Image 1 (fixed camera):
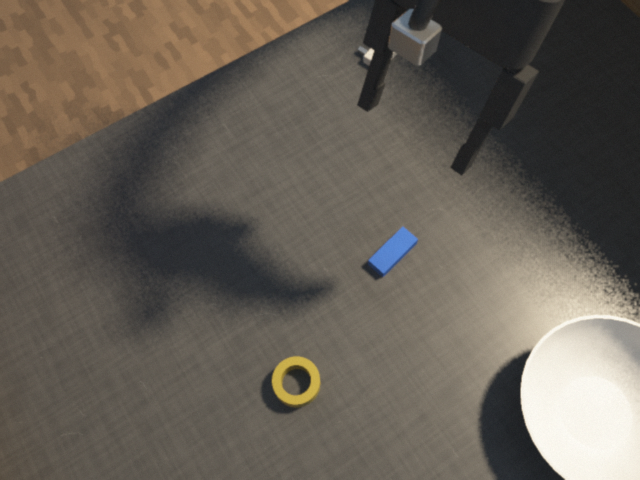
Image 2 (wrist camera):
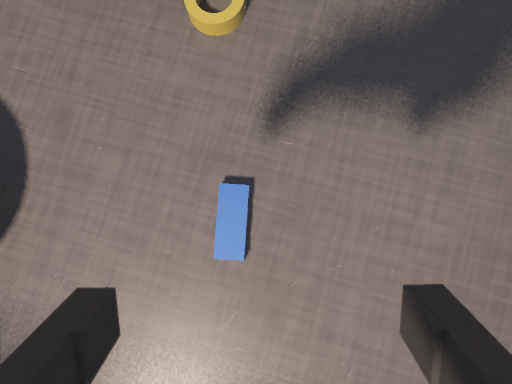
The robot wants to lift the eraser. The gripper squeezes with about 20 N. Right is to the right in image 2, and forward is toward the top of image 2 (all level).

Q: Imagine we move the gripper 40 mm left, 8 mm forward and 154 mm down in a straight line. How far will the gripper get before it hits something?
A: All the way
